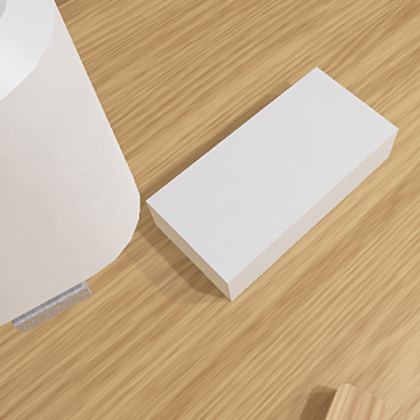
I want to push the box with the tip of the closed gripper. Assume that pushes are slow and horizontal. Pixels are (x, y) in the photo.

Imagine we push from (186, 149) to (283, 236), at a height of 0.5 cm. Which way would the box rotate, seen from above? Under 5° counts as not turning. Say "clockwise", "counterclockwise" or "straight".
counterclockwise
